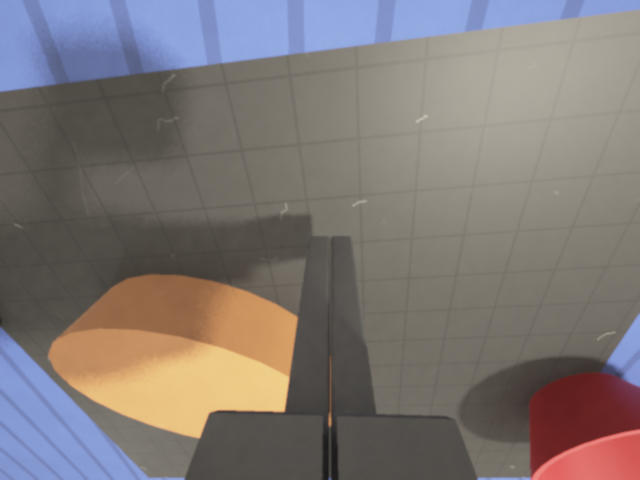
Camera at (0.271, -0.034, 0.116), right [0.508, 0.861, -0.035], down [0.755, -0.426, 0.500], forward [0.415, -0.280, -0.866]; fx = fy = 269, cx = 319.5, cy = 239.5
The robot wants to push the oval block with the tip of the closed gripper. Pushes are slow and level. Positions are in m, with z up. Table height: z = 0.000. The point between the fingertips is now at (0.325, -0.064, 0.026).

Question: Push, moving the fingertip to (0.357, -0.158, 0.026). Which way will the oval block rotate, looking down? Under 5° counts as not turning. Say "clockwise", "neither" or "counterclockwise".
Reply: neither

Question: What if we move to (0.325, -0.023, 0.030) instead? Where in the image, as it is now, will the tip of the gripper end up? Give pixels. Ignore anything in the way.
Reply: (434, 218)

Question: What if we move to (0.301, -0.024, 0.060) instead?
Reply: (440, 193)

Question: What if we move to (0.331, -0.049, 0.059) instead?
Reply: (386, 318)

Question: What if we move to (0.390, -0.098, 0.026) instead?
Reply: (335, 372)
